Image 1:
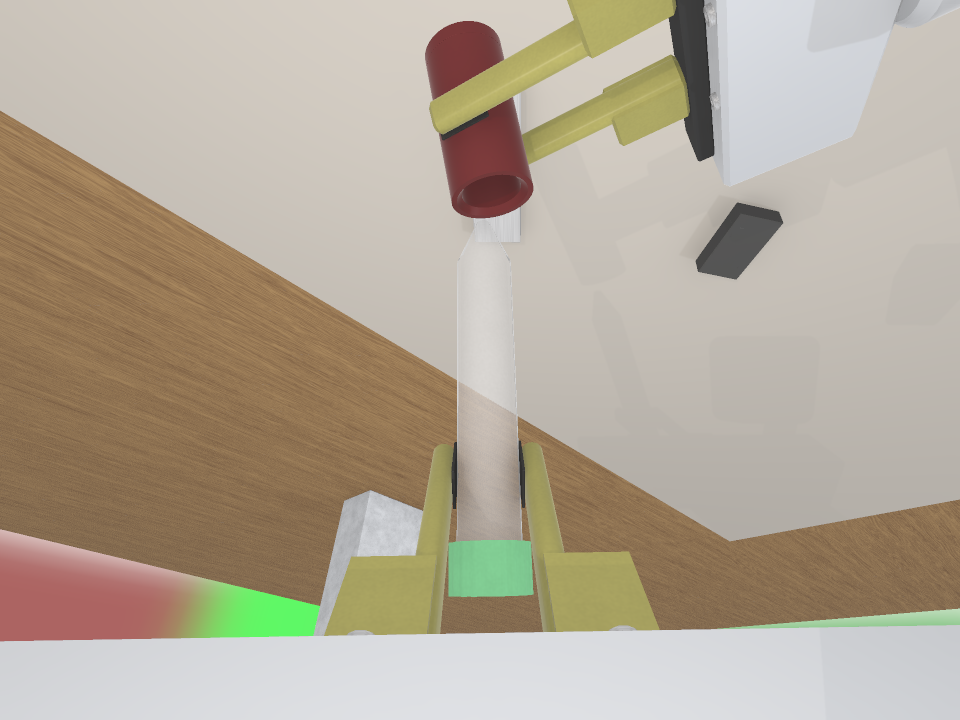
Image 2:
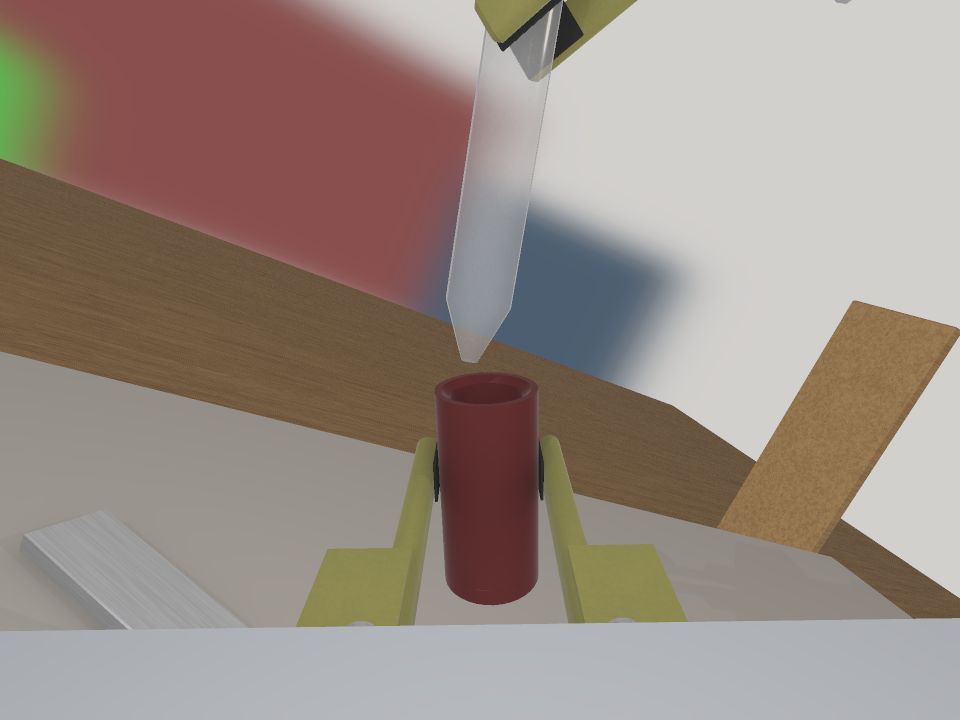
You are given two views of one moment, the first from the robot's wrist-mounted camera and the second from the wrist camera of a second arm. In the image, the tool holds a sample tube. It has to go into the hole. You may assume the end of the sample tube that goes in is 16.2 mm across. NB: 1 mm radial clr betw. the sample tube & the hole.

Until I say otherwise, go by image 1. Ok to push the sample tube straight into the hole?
Not yet. Tilt the sample tube's tail end 8° right and 9° away from the camera, pivoting on its tip. Move the sample tube 4.5 mm right and 5.8 mm towards the camera. Then guide it straight in.
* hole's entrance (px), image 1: (492,196)
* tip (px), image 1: (483,224)
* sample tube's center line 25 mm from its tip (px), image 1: (484,295)
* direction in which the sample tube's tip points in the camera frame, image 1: [-0.02, -0.93, 0.37]
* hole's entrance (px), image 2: (486,387)
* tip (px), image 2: (469,360)
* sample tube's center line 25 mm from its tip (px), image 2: (485,260)
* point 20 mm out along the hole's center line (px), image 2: (483,306)
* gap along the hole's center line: 5.2 mm
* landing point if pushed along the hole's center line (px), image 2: (470,380)
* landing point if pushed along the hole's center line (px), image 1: (480,209)
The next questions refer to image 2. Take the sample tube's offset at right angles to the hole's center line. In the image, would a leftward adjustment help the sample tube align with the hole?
No
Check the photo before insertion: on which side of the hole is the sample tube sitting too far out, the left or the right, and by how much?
The left, 3.9 mm
